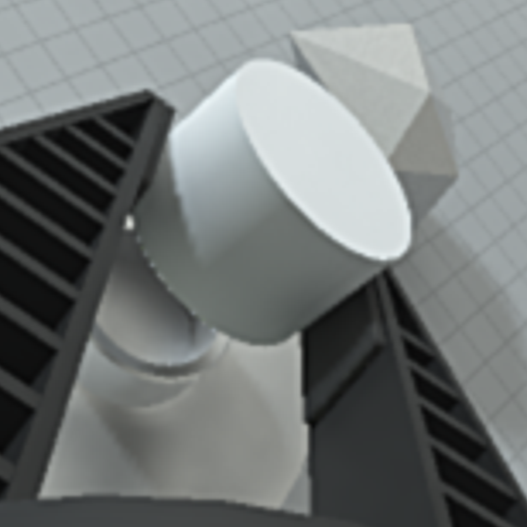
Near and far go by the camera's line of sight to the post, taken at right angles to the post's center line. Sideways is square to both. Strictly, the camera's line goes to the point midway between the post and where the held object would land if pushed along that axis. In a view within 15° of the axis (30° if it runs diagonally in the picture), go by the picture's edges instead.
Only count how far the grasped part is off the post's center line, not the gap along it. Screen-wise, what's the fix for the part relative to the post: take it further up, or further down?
Take it further up on the screen.

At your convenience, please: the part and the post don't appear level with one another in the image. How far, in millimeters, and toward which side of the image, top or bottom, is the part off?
Toward the bottom, 1.3 mm

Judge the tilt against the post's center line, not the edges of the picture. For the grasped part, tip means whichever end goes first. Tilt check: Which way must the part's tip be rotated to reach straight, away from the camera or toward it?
The tip must be rotated 16.7° away from the camera.
